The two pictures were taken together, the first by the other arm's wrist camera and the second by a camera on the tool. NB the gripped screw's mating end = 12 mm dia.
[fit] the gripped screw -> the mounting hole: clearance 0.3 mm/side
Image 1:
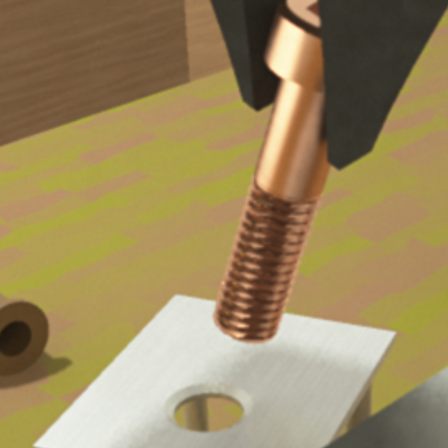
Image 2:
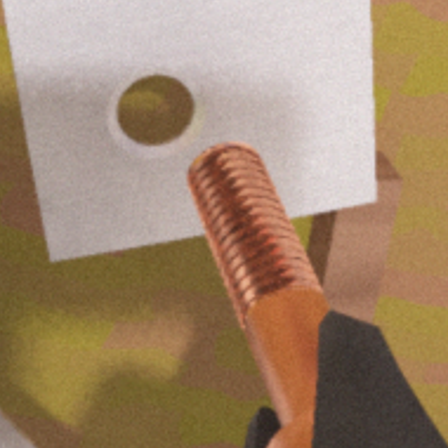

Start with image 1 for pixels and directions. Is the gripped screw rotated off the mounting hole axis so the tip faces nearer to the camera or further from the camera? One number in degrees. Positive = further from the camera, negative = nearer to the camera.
4
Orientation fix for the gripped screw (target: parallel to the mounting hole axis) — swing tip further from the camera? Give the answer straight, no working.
No
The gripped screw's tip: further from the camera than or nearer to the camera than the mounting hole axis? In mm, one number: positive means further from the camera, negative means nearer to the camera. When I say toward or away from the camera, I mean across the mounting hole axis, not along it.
5.0
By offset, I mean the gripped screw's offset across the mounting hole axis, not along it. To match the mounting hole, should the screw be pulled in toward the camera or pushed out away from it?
Pulled in
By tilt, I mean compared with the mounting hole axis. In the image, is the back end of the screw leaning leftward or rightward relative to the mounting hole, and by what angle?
Rightward, 16°
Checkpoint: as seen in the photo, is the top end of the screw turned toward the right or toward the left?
right
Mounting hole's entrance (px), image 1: (208, 406)
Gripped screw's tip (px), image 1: (244, 325)
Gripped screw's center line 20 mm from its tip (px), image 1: (274, 227)
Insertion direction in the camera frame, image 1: [0.03, 0.86, 0.51]
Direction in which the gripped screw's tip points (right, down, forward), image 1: [-0.26, 0.80, 0.54]
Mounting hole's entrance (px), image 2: (156, 113)
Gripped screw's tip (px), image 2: (223, 169)
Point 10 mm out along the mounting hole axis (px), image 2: (166, 142)
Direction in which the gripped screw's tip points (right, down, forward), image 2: [-0.34, -0.61, 0.72]
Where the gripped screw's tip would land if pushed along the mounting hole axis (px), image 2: (206, 130)
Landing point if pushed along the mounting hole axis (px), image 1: (247, 389)
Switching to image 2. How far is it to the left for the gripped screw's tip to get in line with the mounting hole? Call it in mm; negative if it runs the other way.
6.4
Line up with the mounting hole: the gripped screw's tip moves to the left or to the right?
Left
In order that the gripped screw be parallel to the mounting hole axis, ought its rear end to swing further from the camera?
No
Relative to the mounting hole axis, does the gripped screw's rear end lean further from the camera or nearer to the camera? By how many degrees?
Further, 17°
